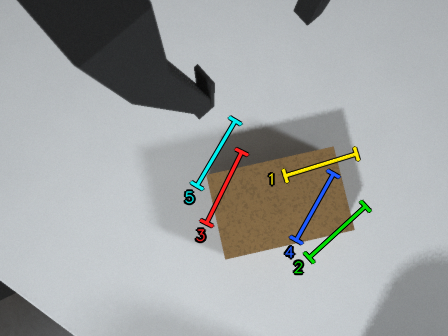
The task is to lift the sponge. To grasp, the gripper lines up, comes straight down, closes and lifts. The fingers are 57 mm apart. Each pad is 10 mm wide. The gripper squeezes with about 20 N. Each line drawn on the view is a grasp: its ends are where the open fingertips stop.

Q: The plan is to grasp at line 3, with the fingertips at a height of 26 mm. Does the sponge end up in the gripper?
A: No
